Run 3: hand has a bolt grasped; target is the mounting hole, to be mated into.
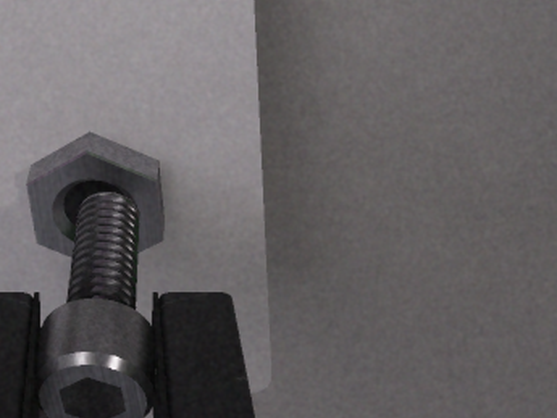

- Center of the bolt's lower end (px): (108, 214)
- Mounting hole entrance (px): (95, 213)
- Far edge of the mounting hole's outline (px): (92, 239)
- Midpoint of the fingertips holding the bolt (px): (96, 334)
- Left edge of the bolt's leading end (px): (78, 210)
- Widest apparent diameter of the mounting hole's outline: 67 px
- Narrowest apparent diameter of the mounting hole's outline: 53 px
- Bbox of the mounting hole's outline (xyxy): [62, 186, 128, 239]
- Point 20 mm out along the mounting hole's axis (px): (84, 289)
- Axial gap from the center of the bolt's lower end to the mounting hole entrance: 7 mm
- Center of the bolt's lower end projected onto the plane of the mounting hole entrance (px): (111, 191)

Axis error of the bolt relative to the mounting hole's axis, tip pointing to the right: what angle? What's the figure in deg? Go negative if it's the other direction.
-1

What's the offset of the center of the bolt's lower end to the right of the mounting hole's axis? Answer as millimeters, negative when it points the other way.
3

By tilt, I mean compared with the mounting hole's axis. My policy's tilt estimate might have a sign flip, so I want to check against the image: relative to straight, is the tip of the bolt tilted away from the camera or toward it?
The tip is tilted toward the camera.

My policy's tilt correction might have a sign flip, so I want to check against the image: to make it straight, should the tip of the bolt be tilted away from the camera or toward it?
The tip should be tilted away from the camera.

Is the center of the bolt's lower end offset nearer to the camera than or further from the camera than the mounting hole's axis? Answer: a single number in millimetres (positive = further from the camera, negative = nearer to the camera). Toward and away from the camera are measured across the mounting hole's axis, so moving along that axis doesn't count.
-6
